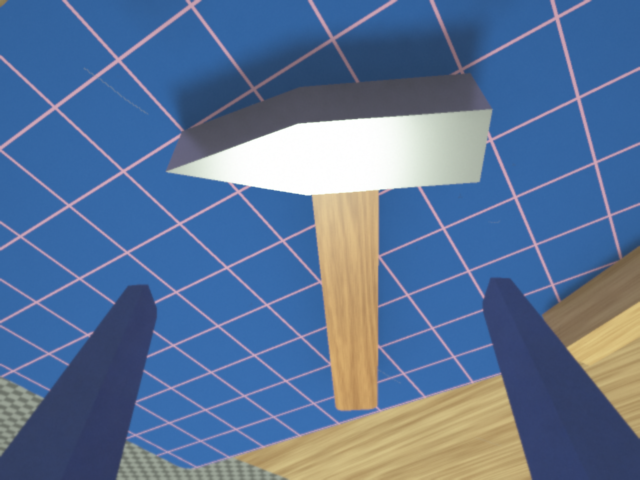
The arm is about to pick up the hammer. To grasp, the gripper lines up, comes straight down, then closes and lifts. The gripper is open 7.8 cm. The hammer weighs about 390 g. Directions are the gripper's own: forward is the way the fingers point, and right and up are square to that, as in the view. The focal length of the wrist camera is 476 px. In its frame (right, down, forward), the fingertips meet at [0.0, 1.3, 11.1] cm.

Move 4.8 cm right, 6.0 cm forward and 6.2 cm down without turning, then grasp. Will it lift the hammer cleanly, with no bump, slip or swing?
No.

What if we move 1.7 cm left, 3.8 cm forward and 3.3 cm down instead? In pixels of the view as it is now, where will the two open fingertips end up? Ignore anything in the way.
[154, 278] and [383, 273]

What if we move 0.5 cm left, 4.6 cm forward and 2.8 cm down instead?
[192, 250] and [418, 245]

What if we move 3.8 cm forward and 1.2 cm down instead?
[192, 230] and [444, 225]

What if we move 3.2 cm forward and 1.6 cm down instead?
[191, 250] and [445, 245]
